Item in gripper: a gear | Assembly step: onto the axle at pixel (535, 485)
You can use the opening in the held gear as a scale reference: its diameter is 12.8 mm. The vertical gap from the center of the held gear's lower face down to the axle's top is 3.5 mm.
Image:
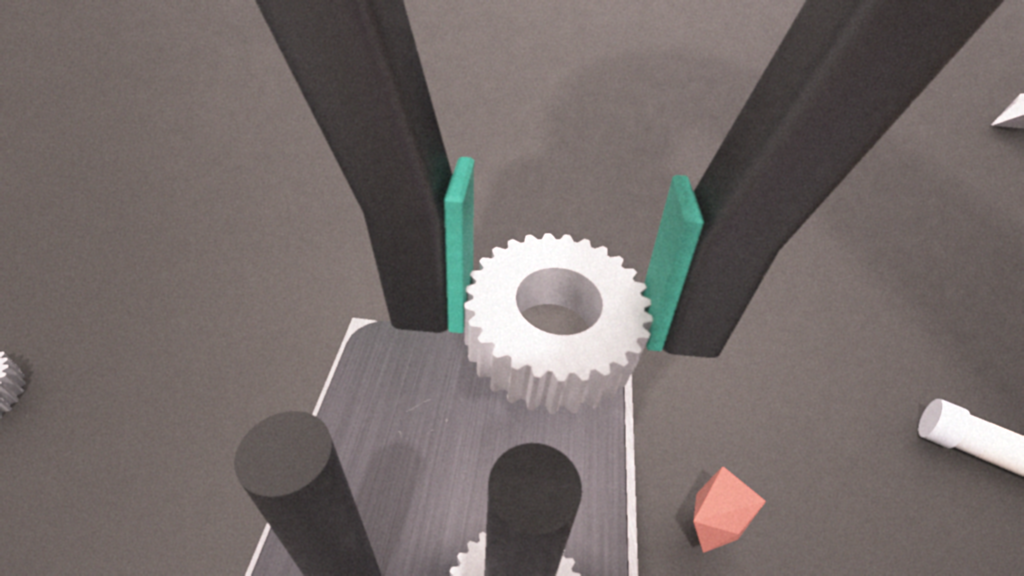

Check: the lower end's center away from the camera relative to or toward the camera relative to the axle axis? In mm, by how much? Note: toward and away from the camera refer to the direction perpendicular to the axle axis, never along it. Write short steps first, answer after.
Lower end at x=551, y=335, axle at x=535, y=485
Gap along the axis ≈ 3.5 mm
Pushed straight on, it lands at x=549, y=349
Its miss has a component of 135.4 px away from the camera
Scale that way ≈ 5.89 px/mm
Offset = 135.4 / 5.89 = 23.0 mm
So: away, 23.0 mm

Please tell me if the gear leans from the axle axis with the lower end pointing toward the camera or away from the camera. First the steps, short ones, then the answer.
If it were straight, the gear would be seen about 40° from end-on
It's seen about 37° from end-on
Its tail end leans 40 - 37 = 3° toward the camera, so its lower end points away from the camera
So: away

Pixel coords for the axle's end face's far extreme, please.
x=542, y=443

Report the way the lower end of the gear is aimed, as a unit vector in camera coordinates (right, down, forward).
[-0.07, 0.64, 0.76]

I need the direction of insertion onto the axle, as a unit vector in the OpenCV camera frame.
[-0.05, 0.68, 0.73]

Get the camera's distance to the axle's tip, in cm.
7.9 cm
